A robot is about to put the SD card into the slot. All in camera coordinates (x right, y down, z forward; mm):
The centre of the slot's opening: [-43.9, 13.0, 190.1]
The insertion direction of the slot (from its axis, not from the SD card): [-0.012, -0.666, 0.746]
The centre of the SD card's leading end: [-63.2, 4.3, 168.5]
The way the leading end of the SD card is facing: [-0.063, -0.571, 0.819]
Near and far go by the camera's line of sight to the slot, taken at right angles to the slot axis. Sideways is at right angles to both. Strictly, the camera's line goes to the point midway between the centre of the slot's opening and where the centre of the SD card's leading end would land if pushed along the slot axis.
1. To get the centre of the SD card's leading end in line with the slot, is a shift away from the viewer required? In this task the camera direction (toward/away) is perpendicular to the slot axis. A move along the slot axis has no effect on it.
yes
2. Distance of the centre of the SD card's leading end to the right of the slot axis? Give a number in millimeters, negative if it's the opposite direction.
-26.0
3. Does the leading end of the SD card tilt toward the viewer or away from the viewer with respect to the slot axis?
away
